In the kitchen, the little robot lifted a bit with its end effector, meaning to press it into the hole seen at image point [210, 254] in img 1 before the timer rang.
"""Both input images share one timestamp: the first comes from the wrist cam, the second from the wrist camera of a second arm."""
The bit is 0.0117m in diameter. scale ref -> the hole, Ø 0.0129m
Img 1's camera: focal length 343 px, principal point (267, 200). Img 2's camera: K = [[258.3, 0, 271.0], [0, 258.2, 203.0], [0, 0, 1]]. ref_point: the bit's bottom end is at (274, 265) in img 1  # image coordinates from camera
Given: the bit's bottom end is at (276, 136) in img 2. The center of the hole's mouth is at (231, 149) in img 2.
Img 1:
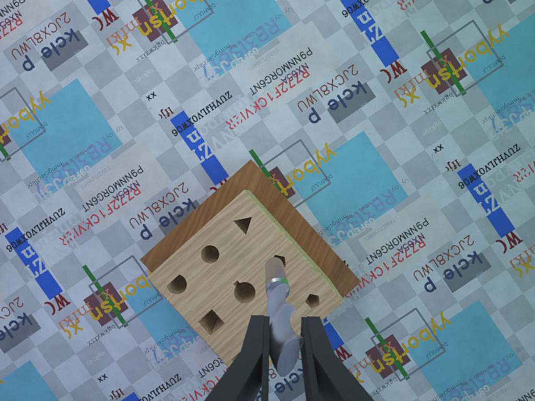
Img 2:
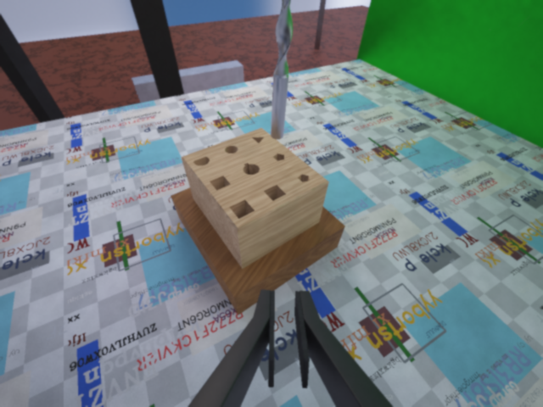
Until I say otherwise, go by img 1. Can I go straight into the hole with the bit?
Not yet. Move the bit 44.4 mm left and 3.4 mm up in the image. Then slide it straight in.
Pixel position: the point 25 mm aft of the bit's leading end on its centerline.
(275, 275)
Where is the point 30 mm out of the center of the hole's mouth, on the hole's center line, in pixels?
(201, 263)
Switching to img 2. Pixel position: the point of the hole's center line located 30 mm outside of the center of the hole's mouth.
(228, 121)
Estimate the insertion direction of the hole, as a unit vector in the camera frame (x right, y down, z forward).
[-0.02, 0.67, 0.74]
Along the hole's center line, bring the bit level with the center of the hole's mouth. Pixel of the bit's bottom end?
(276, 155)
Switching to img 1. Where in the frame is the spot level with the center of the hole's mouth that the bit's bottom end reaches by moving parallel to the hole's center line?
(273, 259)
